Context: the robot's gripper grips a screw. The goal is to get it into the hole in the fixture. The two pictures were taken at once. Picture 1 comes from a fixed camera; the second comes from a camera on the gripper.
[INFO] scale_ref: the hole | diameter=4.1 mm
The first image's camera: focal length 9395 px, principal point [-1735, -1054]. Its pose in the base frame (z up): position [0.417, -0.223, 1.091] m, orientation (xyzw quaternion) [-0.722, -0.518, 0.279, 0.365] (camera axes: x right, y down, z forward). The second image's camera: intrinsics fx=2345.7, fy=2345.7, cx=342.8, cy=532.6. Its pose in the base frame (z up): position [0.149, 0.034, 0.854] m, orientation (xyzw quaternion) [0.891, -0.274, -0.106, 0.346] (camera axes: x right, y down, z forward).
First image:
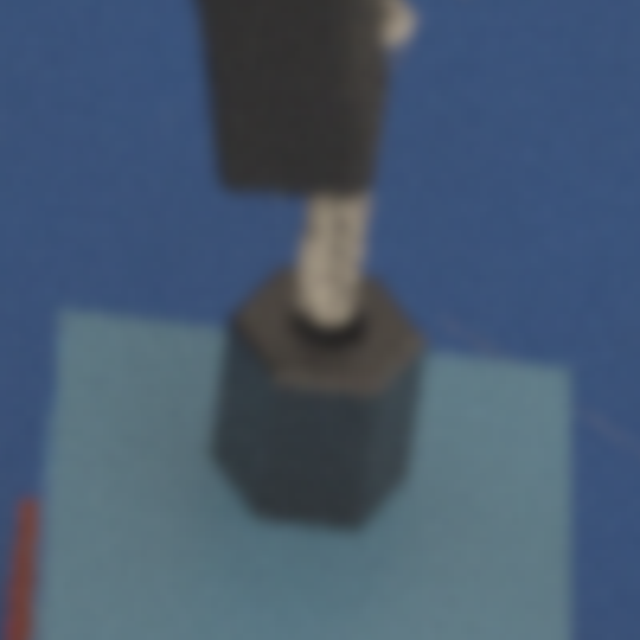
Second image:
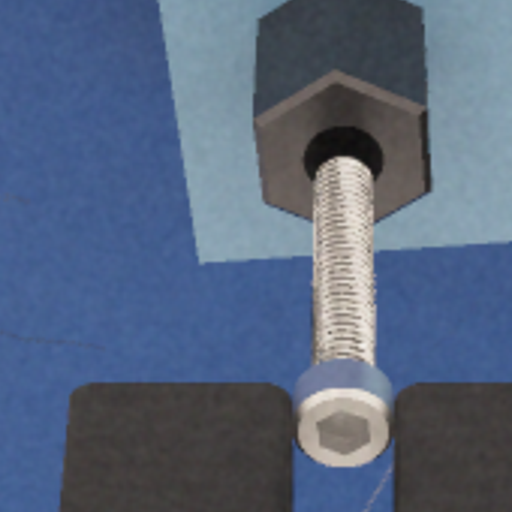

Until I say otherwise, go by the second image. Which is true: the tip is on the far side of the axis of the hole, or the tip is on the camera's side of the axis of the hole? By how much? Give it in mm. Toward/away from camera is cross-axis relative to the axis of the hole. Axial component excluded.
Far side, 0.3 mm
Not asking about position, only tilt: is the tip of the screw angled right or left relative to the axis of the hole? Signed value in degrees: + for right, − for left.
0
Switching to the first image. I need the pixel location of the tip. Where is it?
[324, 303]
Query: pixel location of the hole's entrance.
[328, 323]
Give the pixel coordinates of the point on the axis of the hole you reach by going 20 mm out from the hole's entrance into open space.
[368, 31]
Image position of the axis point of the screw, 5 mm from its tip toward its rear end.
[334, 231]
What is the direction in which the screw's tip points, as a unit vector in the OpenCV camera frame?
[0.02, 0.82, 0.58]
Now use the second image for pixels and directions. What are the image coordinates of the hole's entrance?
[343, 160]
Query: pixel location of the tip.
[343, 179]
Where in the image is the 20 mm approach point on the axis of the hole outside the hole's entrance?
[343, 408]
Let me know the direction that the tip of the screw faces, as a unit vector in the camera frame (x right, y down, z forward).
[0.00, -0.67, 0.74]
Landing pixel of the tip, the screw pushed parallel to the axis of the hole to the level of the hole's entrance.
[343, 165]
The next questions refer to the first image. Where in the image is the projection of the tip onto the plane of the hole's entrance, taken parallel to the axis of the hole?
[321, 322]
